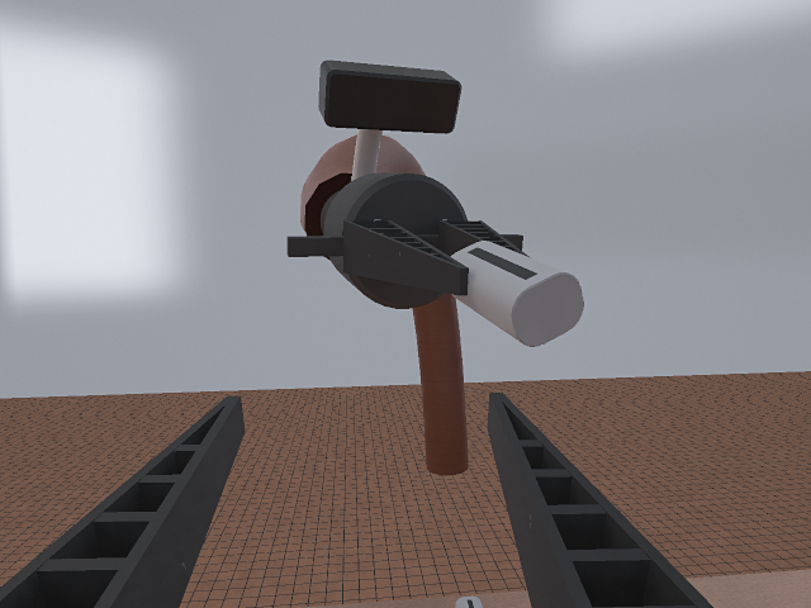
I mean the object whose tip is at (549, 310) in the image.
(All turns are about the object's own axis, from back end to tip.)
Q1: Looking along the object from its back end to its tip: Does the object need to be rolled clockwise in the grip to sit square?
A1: No
